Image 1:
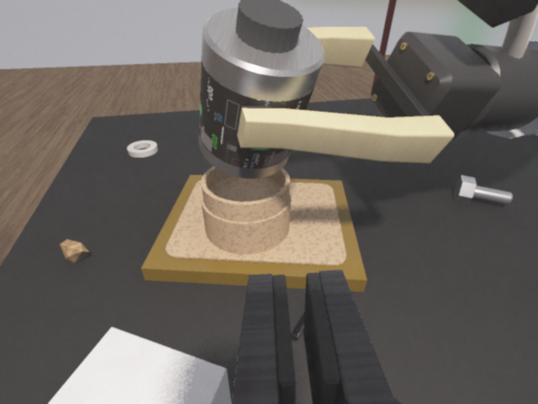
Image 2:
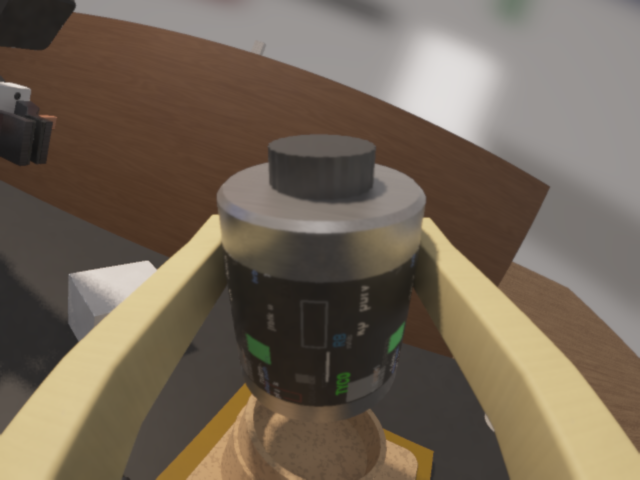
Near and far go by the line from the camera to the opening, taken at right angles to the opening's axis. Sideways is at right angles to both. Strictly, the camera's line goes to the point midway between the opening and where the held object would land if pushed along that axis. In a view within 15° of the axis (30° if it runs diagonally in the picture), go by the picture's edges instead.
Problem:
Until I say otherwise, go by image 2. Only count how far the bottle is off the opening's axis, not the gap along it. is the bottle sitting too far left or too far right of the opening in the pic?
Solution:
too far left
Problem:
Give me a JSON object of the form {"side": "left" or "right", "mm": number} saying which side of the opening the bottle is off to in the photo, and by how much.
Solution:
{"side": "left", "mm": 14.9}
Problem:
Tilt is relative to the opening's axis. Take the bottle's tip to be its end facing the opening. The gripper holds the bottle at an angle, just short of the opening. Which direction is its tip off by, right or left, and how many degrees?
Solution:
Right, 17 degrees
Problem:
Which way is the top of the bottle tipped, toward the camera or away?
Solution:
toward
